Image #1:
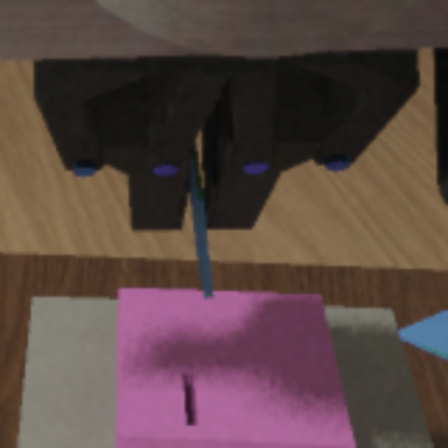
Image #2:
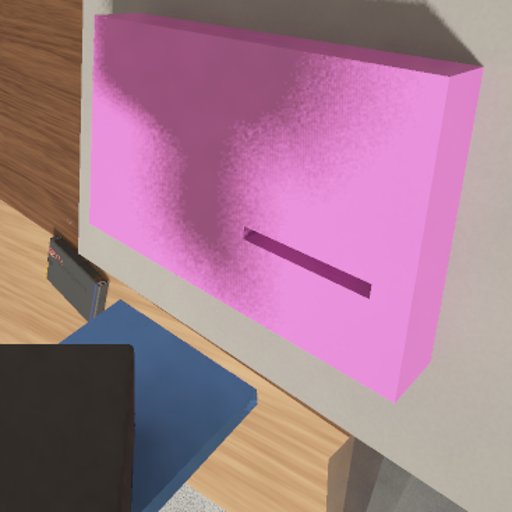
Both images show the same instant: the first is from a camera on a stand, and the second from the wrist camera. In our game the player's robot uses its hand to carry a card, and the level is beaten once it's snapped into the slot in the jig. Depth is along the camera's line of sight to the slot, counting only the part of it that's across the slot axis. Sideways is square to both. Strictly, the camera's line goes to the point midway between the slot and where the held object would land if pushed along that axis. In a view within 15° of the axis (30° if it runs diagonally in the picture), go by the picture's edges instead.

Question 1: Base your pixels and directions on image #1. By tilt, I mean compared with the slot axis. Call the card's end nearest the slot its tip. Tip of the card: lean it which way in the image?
Left
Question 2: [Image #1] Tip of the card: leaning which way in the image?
Right
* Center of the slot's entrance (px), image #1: (190, 398)
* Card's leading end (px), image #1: (204, 275)
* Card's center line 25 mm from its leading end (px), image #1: (192, 165)
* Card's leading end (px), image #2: (182, 344)
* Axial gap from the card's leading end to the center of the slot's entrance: 31.4 mm
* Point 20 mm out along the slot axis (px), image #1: (198, 319)
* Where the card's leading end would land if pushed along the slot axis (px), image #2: (312, 263)
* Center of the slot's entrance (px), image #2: (301, 259)
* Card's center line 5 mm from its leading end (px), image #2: (154, 368)
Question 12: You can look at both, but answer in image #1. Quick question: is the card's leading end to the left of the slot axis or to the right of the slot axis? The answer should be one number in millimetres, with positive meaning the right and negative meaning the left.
0.3
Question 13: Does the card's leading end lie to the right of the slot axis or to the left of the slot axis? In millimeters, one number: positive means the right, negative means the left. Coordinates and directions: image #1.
0.3
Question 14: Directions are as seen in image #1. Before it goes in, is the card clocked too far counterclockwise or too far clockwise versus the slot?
counterclockwise
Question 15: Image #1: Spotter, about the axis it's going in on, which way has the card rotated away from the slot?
Counterclockwise
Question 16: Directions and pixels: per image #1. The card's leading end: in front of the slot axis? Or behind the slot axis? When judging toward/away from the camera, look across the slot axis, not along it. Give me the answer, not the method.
In front
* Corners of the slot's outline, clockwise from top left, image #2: (244, 226), (371, 284), (369, 299), (243, 239)
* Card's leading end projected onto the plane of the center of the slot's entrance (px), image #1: (191, 403)
